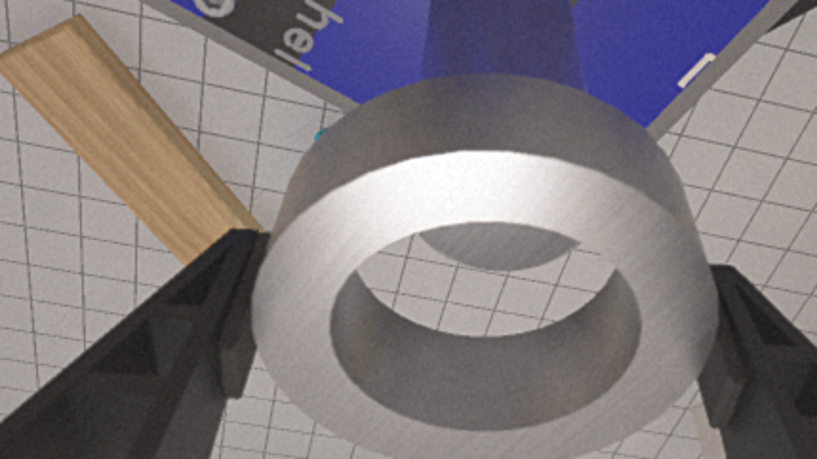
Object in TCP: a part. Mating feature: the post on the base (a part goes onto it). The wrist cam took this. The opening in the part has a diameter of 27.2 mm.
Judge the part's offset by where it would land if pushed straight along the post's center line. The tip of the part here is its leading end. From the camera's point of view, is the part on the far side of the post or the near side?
The near side

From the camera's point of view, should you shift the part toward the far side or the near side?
The far side

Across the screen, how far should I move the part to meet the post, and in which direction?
2.0 mm to the right

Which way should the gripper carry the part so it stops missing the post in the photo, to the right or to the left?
It should carry it to the right.
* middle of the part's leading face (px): (485, 244)
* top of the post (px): (504, 208)
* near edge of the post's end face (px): (504, 137)
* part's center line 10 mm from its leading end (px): (485, 323)
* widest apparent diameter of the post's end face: 174 px
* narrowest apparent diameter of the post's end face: 133 px
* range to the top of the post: 8.5 cm
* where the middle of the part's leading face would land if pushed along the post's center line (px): (485, 203)
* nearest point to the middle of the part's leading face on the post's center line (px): (506, 249)
